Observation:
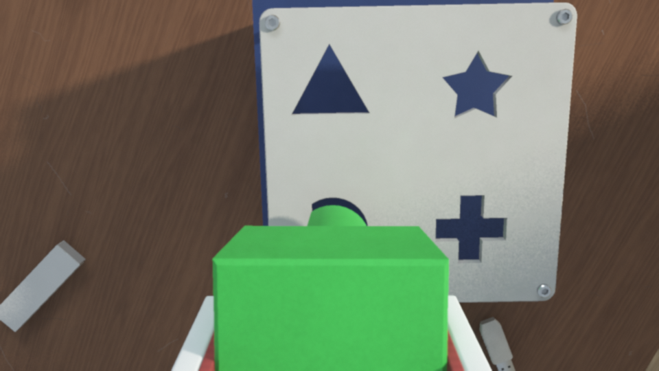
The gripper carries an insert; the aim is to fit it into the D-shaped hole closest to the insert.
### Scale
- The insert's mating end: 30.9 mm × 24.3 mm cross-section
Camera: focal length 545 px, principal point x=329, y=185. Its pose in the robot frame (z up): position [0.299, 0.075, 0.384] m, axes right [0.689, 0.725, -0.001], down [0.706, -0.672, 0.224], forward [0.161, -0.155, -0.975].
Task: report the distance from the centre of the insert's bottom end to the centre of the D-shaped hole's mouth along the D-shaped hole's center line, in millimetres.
14
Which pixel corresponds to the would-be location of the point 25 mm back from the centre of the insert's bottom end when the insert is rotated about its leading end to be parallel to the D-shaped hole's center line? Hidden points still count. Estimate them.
x=333, y=264
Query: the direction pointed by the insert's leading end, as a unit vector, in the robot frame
[0.10, -0.08, -0.99]
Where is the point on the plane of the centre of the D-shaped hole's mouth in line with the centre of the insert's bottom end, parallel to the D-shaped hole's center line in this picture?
x=332, y=231
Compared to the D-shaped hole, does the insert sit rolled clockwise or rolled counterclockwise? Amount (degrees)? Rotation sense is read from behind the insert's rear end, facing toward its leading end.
1° clockwise
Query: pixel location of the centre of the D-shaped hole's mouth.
x=332, y=232
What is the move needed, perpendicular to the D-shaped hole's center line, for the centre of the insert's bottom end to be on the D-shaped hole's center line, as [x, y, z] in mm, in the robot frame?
[0.2, -0.1, 0.0]
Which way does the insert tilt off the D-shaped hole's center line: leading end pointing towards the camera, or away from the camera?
away
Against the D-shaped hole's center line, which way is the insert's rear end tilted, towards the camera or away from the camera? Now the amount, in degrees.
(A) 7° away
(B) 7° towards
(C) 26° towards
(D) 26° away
B
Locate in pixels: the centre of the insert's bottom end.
x=332, y=242
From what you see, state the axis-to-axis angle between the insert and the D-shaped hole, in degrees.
8
